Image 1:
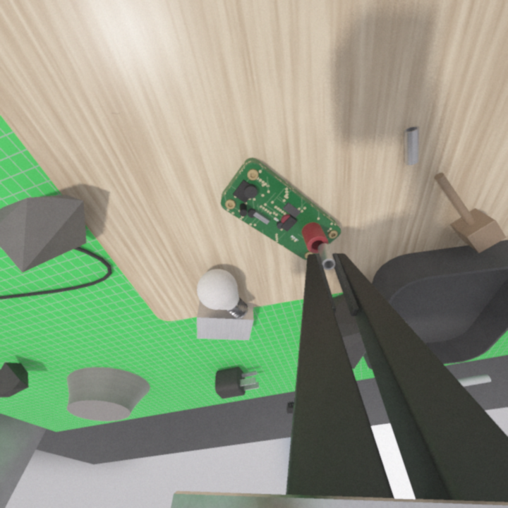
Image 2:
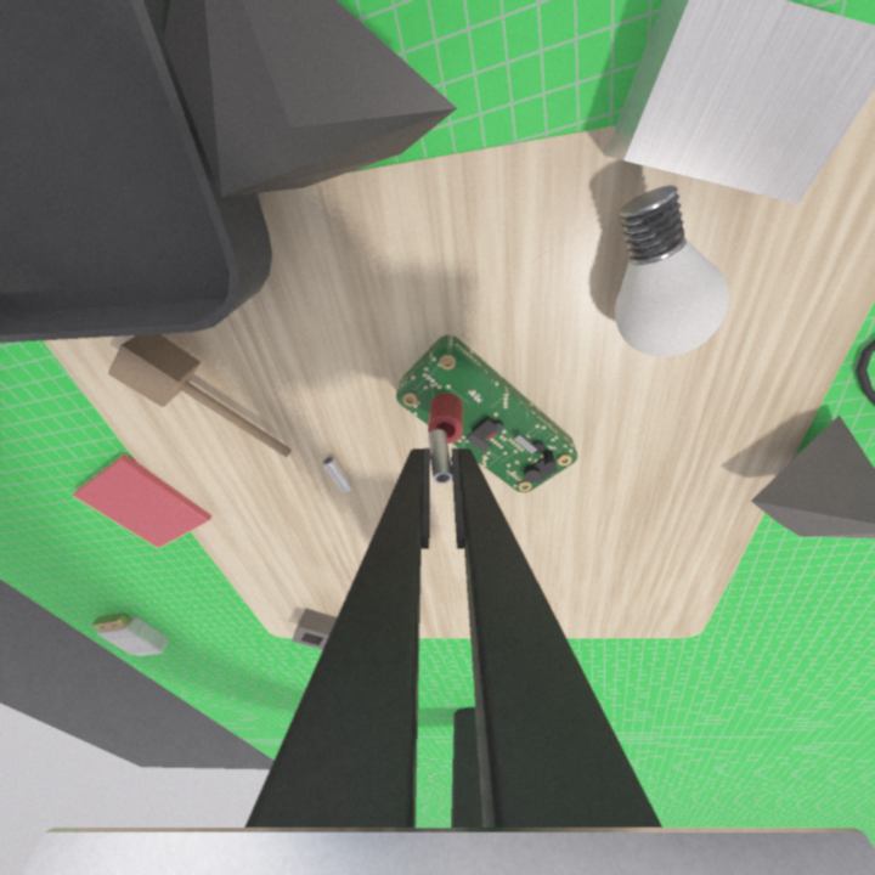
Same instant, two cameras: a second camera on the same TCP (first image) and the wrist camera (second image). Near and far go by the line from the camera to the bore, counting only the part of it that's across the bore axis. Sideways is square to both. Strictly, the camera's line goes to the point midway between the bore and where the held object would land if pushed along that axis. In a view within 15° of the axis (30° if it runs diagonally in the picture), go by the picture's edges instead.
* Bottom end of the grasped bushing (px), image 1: (323, 248)
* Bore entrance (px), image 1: (317, 245)
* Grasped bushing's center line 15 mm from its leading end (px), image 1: (327, 261)
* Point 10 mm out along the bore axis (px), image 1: (322, 256)
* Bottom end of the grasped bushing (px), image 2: (437, 436)
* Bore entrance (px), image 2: (444, 430)
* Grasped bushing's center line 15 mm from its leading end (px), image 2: (441, 471)
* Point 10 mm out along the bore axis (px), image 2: (443, 449)
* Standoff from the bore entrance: 3.2 mm
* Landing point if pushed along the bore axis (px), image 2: (437, 430)
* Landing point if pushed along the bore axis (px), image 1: (322, 245)

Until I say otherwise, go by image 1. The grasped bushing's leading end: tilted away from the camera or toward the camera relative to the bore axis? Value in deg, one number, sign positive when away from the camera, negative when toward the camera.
+14

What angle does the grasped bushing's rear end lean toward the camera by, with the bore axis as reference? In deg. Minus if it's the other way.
+14

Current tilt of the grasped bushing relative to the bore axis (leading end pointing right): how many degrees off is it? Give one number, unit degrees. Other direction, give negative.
+4

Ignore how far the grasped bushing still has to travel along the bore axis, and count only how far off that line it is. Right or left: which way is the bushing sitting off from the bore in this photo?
right

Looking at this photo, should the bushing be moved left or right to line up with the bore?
It should be moved left.

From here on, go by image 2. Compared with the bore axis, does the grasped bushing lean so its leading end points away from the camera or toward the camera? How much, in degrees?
Toward, 11°

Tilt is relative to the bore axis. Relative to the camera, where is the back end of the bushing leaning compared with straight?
Away from the camera
